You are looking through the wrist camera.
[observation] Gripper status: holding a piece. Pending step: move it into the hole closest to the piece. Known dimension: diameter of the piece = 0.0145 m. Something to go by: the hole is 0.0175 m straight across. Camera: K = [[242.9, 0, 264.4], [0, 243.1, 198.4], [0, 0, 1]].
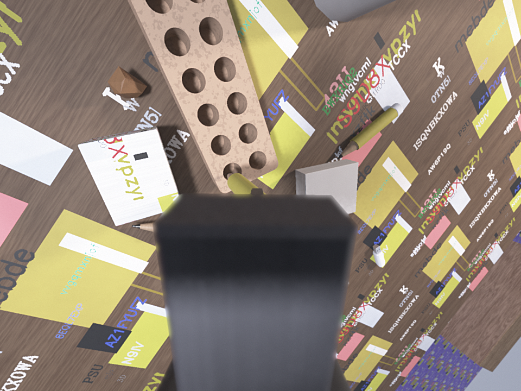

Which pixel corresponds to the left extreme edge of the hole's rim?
(222, 173)

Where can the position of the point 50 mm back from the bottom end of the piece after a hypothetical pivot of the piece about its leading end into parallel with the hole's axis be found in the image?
(245, 190)

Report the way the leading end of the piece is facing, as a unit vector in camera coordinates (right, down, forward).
[-0.38, -0.32, 0.87]

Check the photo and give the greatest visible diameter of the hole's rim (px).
19 px

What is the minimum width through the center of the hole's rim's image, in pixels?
18 px

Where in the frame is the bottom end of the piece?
(227, 174)

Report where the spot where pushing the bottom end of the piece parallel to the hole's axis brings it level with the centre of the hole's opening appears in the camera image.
(227, 173)

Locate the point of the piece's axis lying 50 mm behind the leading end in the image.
(245, 190)

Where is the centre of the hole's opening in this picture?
(232, 172)
